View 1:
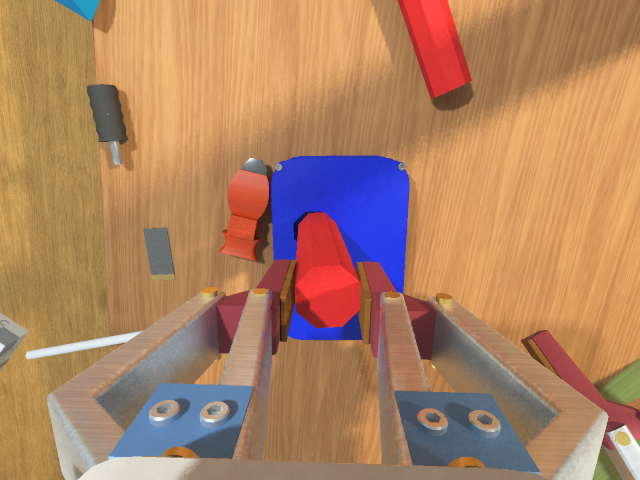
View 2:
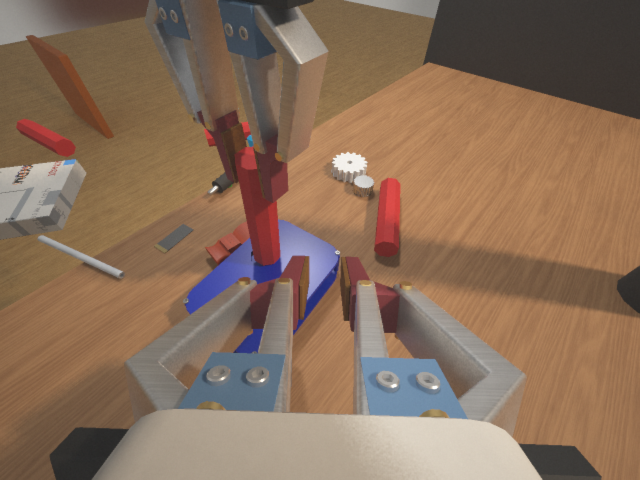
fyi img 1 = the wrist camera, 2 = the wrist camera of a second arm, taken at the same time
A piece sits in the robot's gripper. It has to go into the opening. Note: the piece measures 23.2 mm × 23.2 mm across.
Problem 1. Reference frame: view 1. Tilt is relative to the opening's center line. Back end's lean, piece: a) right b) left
a

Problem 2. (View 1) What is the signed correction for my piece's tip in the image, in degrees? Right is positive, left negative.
3°

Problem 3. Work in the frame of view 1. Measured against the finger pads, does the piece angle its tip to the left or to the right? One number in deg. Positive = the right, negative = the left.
-4

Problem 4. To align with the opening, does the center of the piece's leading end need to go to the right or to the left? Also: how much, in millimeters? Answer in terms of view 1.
left, 2.8 mm

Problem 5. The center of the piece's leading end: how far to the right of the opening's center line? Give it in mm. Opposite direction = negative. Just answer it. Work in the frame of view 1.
2.8

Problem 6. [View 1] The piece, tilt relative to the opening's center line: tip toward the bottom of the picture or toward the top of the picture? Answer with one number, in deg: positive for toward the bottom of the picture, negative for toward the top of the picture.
0
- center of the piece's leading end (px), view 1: [317, 231]
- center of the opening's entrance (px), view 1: [313, 230]
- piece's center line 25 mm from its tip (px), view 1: [319, 241]
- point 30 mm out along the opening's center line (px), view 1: [311, 243]
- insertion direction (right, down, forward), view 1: [0.01, -0.26, 0.97]
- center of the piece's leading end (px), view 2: [267, 254]
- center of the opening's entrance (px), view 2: [264, 254]
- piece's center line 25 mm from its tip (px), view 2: [264, 236]
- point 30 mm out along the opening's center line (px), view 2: [259, 233]
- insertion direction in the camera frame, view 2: [-0.01, 0.64, 0.76]
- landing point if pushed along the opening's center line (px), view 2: [267, 255]
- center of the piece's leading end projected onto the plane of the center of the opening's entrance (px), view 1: [317, 230]

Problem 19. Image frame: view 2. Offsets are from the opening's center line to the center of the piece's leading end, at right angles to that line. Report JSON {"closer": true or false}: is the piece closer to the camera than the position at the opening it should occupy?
{"closer": true}

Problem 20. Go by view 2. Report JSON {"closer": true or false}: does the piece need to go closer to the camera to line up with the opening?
{"closer": false}

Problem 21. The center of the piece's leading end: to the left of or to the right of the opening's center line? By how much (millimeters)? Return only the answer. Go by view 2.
right, 2.2 mm

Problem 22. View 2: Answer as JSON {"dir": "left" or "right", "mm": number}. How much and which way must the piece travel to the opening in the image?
{"dir": "left", "mm": 2.2}

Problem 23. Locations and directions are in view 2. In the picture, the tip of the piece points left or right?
left

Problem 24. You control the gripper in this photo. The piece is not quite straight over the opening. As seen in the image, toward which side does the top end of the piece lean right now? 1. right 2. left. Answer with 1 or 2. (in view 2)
1
